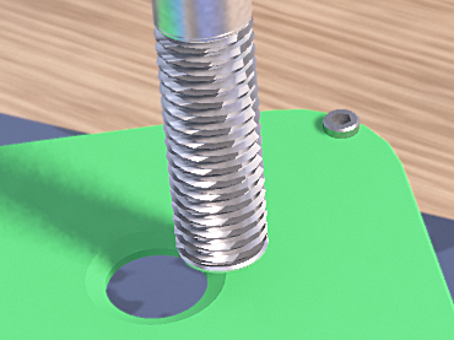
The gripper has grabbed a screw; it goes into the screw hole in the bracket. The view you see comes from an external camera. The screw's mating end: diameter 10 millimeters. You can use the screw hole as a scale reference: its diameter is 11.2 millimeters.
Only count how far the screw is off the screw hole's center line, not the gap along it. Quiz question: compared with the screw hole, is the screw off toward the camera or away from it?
Toward it
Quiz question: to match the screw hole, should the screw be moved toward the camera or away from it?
Away from it
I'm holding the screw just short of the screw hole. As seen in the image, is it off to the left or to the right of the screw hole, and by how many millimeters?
To the right, 7.3 mm
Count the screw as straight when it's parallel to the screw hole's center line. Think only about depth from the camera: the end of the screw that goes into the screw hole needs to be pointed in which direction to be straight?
Away from the camera
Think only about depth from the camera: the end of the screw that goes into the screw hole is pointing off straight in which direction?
Toward the camera
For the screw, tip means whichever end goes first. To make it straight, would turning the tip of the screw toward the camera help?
No
